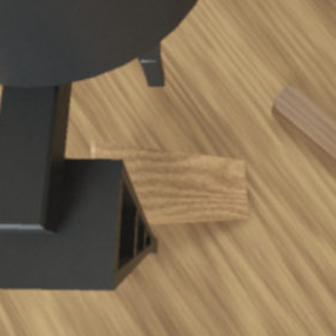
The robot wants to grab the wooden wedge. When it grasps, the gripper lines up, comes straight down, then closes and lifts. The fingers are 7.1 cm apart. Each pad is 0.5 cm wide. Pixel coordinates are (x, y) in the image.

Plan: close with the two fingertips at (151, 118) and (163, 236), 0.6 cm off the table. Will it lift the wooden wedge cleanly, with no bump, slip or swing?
Yes.
